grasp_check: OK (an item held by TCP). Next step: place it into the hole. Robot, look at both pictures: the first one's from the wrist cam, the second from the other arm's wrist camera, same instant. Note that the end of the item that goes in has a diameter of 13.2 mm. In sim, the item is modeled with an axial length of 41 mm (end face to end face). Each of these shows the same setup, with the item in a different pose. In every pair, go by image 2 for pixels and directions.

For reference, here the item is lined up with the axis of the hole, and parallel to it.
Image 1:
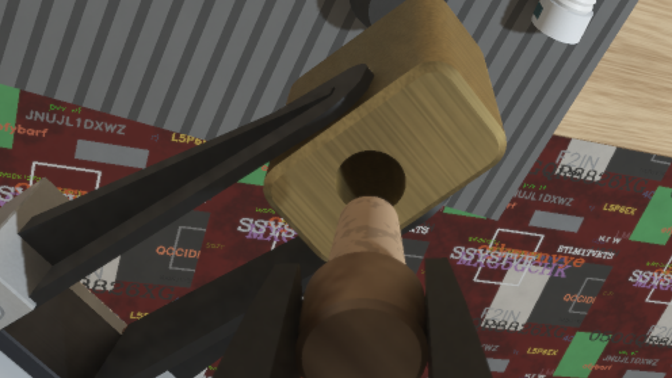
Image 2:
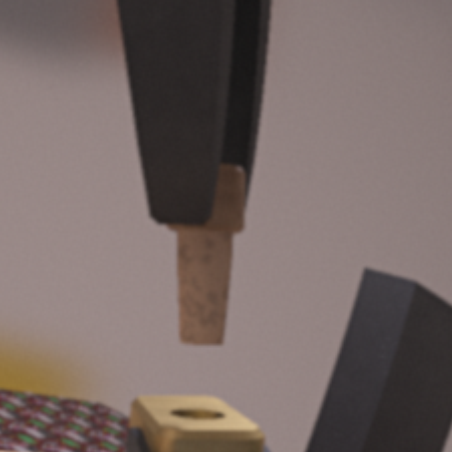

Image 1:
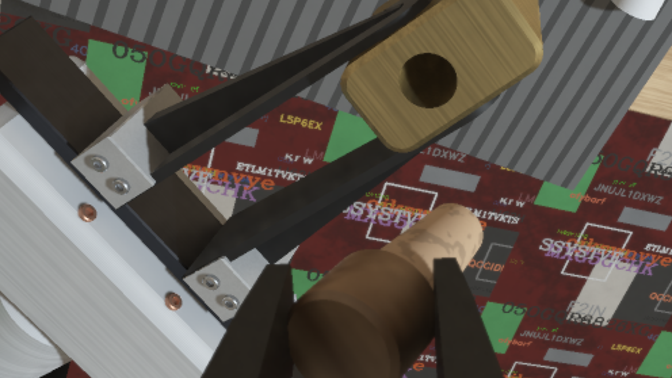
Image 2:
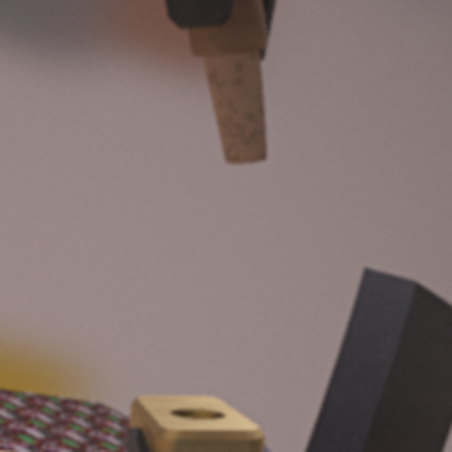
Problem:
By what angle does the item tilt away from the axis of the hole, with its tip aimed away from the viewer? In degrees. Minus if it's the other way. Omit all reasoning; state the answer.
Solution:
19
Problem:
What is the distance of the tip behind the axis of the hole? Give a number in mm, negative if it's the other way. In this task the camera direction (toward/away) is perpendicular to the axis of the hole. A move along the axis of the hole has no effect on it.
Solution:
6.7
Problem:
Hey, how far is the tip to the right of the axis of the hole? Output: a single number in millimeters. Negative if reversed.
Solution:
9.7
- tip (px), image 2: (246,159)
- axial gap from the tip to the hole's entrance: 61.3 mm
